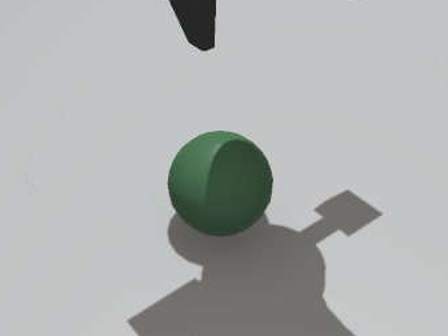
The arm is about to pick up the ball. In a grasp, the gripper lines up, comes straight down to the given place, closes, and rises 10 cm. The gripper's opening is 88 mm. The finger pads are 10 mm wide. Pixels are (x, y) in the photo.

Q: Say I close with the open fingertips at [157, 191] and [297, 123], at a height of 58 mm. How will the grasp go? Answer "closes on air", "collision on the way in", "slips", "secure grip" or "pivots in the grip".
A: closes on air
